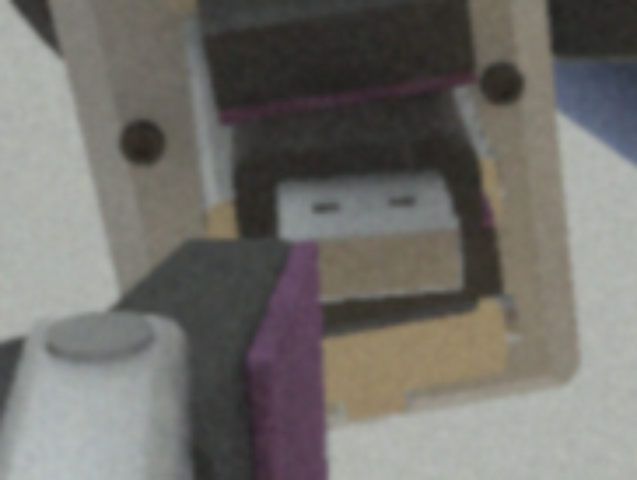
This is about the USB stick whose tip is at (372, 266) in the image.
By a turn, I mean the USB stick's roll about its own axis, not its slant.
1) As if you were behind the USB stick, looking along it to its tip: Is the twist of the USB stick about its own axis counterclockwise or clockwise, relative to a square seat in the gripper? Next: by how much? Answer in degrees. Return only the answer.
Counterclockwise, 5 deg

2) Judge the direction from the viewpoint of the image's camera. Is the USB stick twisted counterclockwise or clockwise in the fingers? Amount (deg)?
Clockwise, 5 deg
